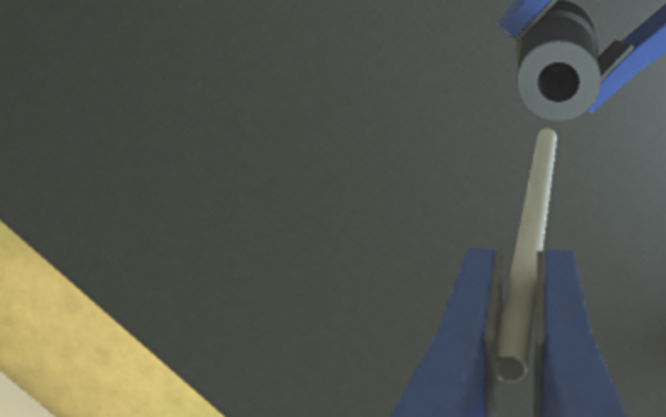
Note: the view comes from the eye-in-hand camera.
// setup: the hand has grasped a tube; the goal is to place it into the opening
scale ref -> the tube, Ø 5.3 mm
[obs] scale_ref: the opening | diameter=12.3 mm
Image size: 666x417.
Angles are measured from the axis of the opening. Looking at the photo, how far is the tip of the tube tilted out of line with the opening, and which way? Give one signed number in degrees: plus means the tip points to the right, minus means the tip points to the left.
3°

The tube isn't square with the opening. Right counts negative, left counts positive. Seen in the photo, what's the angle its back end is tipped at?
3°

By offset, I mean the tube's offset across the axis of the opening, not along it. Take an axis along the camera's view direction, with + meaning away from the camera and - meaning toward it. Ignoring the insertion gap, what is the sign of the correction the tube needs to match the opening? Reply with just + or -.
-

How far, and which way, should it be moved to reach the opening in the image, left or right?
3.6 mm right
